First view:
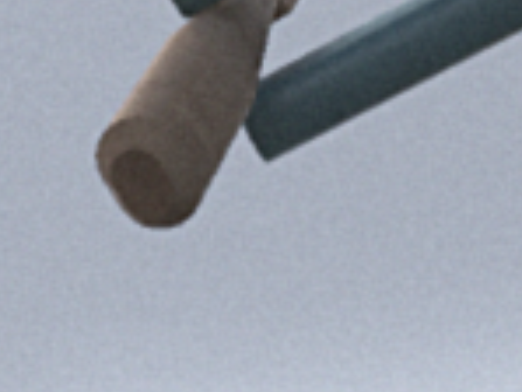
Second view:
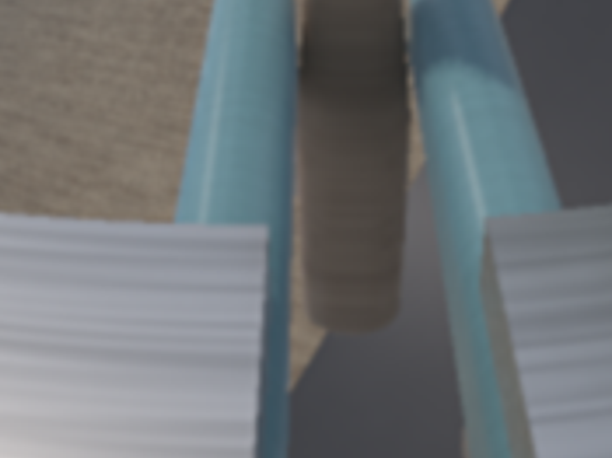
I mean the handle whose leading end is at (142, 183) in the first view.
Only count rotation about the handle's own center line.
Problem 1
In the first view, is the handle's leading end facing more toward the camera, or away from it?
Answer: toward
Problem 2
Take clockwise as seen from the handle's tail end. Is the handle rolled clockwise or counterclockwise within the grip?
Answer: clockwise
